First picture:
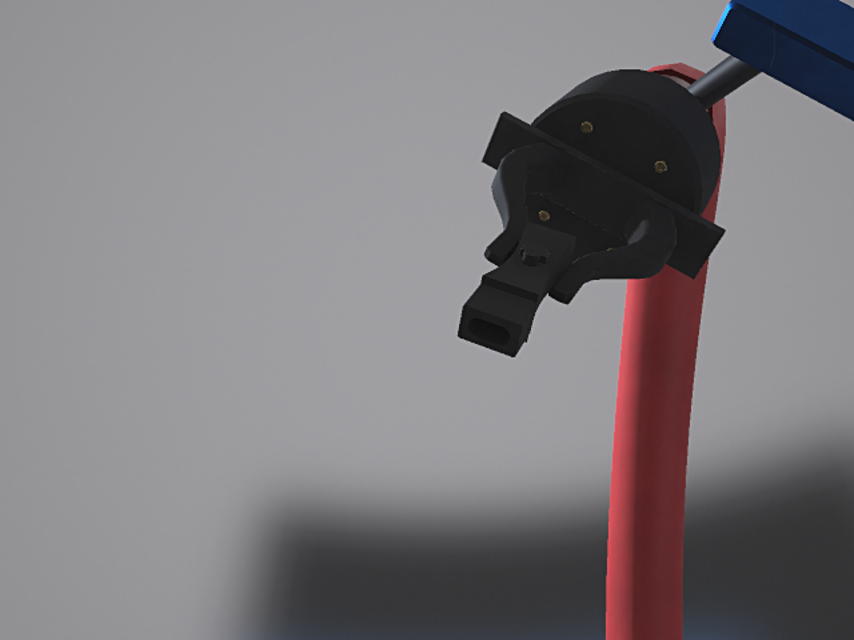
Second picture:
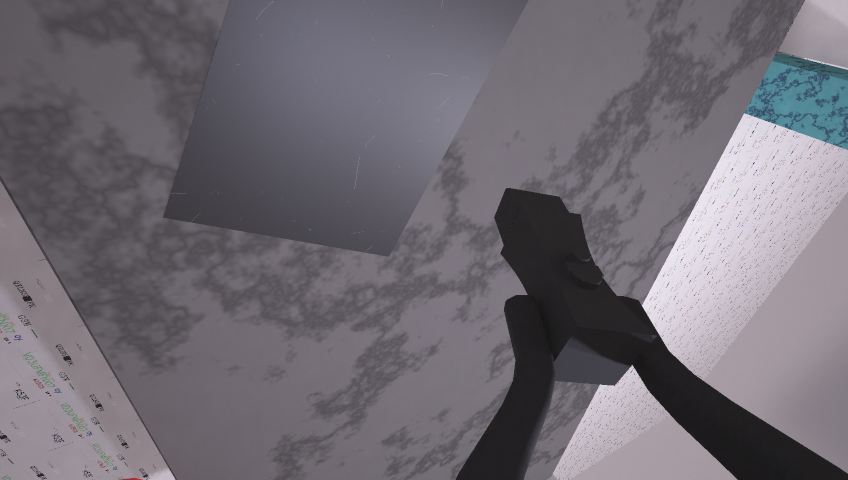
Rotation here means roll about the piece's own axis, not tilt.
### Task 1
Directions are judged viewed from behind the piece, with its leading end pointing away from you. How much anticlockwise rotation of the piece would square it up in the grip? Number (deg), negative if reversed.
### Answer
11

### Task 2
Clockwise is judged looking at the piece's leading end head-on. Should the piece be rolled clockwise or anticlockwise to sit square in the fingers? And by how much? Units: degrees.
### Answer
clockwise, 11°

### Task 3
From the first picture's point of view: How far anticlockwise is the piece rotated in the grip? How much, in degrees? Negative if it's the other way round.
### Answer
11

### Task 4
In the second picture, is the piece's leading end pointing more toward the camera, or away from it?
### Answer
away
